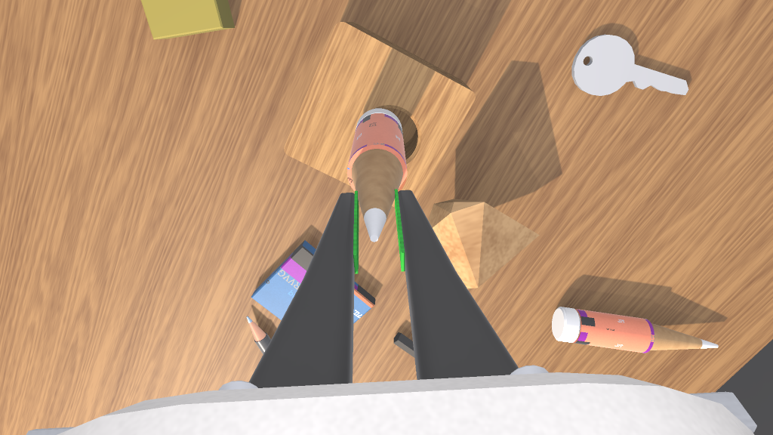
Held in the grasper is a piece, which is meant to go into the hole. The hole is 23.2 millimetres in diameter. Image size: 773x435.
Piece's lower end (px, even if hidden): [379, 130]
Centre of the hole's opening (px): [389, 138]
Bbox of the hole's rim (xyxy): [360, 108, 417, 165]
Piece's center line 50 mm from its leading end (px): [376, 177]
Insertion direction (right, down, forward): [0.04, -0.39, 0.92]
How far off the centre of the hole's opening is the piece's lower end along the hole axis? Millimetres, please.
Can't tell exactly from nearly end-on: about 0 to 11 mm. A side view would settle it.
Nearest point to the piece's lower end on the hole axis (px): [388, 139]
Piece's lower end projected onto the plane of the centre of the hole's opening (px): [379, 129]
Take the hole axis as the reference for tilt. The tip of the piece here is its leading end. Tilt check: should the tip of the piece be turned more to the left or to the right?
right
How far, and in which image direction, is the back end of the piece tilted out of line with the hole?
3° to the right
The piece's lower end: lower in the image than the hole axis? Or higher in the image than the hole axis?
Higher
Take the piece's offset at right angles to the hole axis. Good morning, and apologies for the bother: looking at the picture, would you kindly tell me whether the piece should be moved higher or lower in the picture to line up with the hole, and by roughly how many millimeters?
Lower, by 3.5 mm
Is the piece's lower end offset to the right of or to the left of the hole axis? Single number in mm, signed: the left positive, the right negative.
3.9
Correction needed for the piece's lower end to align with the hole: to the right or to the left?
Right
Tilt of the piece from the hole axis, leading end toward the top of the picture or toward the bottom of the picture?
Up
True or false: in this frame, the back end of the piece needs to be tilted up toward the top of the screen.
True
